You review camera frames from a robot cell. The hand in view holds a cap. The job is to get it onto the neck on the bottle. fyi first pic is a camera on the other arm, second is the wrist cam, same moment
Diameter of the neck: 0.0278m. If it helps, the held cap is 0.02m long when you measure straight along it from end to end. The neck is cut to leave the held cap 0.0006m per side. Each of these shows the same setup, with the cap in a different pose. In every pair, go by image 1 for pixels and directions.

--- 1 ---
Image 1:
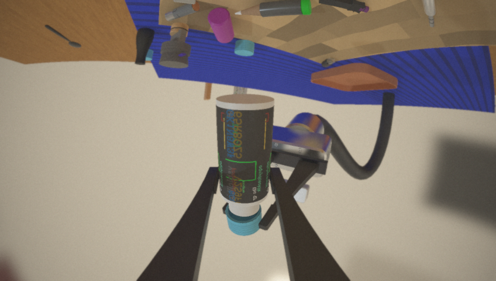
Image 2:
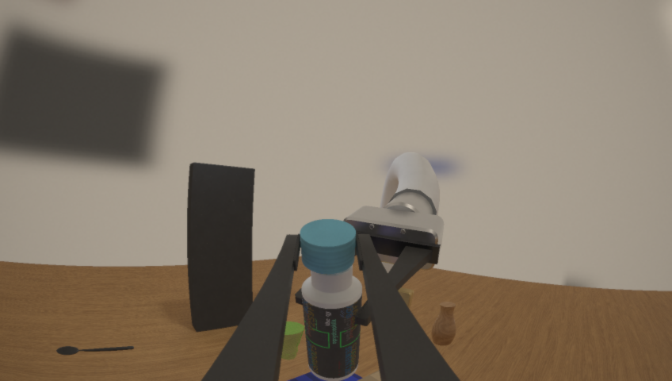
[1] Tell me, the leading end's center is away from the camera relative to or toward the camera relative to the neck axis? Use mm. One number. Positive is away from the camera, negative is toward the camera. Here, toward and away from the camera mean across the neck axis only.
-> 3
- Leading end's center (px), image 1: (243, 209)
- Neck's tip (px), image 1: (244, 206)
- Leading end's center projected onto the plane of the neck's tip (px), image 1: (243, 204)

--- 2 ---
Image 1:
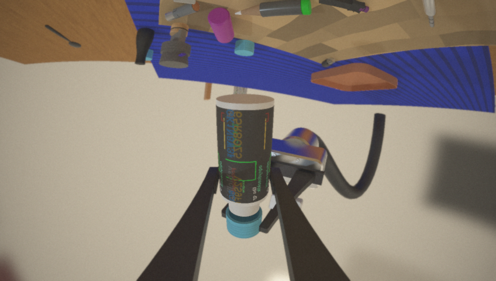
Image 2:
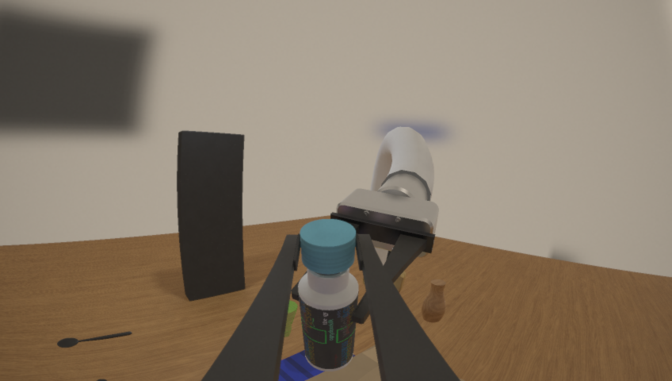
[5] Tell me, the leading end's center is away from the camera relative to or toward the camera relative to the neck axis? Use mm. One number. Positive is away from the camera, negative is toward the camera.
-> 0
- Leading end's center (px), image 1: (244, 211)
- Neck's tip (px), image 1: (244, 206)
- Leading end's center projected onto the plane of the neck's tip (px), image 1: (244, 206)

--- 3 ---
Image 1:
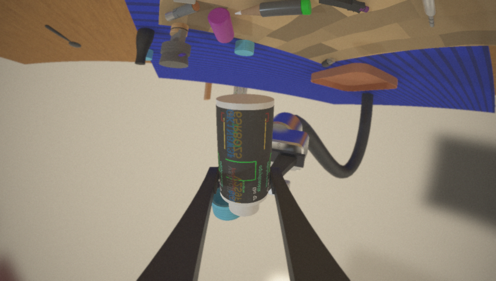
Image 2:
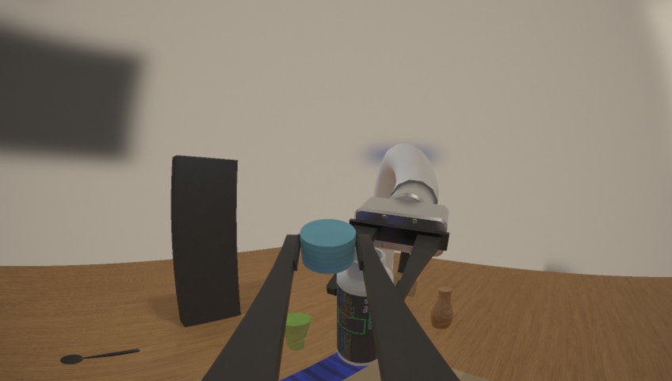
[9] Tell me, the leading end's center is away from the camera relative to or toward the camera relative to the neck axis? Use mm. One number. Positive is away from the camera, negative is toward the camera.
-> 25
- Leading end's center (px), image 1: (226, 195)
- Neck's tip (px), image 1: (244, 206)
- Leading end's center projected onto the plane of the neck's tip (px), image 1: (226, 191)

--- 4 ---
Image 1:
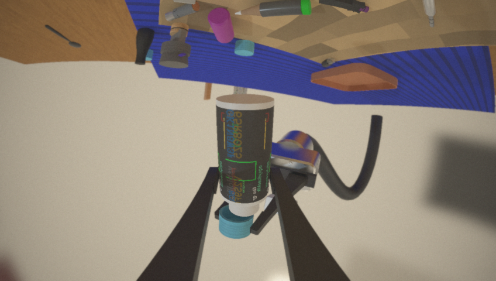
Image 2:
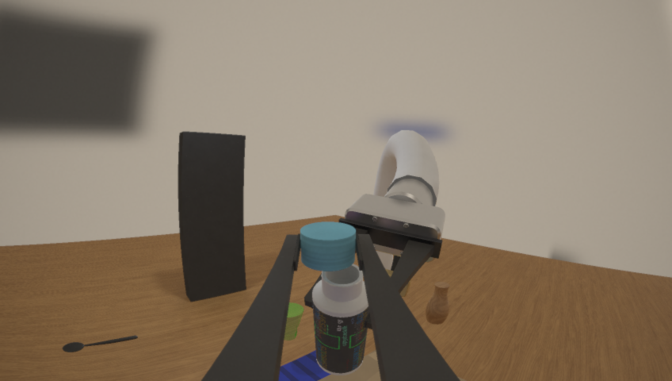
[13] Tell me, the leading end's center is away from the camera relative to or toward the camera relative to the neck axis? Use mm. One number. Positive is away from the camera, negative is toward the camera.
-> 7
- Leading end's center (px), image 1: (236, 212)
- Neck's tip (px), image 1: (244, 206)
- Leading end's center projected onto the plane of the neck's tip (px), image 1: (236, 202)
